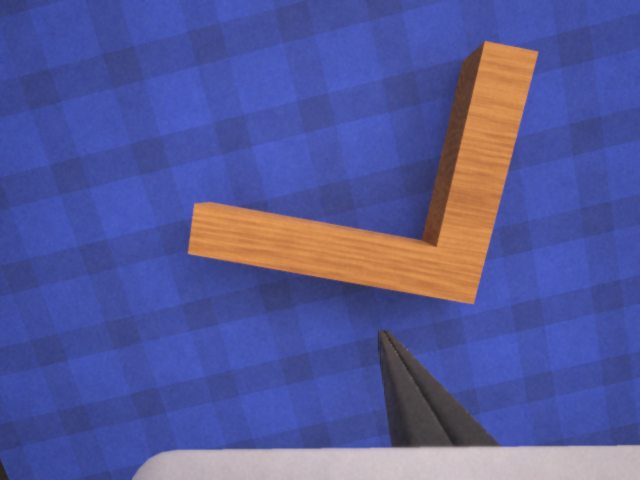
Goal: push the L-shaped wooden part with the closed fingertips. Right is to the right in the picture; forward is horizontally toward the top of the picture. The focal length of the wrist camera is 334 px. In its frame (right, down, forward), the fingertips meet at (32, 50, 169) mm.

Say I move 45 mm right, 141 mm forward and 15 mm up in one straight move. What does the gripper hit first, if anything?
The L-shaped wooden part

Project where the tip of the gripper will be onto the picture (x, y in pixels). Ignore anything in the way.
(509, 22)
